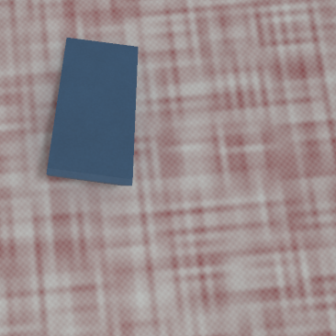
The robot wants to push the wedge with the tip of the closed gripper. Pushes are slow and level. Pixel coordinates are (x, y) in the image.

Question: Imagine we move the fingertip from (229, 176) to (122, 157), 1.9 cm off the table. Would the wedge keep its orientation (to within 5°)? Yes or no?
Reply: No
